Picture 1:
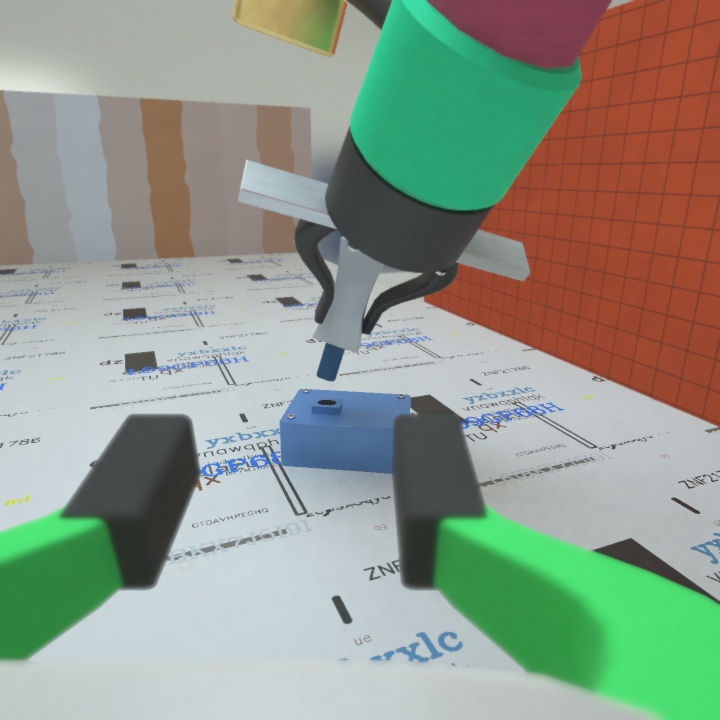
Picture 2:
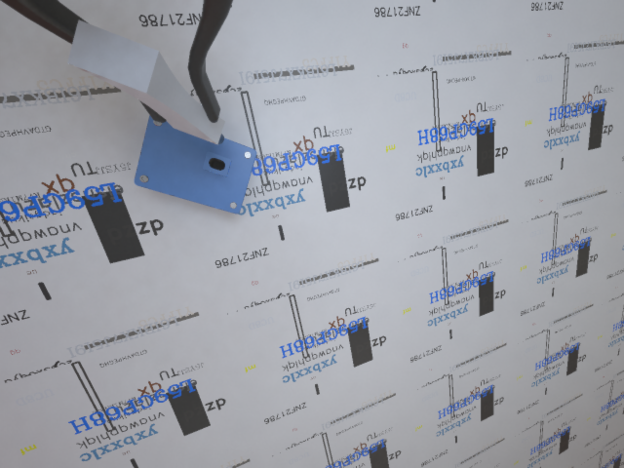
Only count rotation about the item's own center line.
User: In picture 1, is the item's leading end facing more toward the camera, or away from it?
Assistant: Away
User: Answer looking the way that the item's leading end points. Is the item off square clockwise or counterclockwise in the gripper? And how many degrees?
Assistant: 20° clockwise
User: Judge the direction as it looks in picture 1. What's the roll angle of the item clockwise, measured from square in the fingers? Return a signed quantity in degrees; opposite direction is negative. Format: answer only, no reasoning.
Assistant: 20
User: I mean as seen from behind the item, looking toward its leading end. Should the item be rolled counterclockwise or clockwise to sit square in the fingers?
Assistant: Counterclockwise
